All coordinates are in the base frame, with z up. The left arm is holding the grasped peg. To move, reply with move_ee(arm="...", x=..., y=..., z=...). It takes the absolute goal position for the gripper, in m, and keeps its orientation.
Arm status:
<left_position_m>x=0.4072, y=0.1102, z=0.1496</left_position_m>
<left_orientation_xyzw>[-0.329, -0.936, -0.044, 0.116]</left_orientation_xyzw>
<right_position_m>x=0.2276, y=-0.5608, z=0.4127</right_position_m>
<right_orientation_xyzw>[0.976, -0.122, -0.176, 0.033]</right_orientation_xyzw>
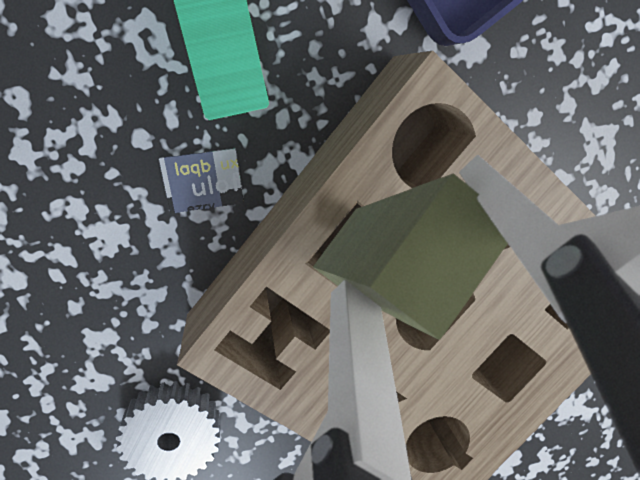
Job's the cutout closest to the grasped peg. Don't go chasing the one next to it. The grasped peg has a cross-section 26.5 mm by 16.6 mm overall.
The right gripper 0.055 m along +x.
move_ee(arm="right", x=0.2826, y=-0.5608, z=0.4127)
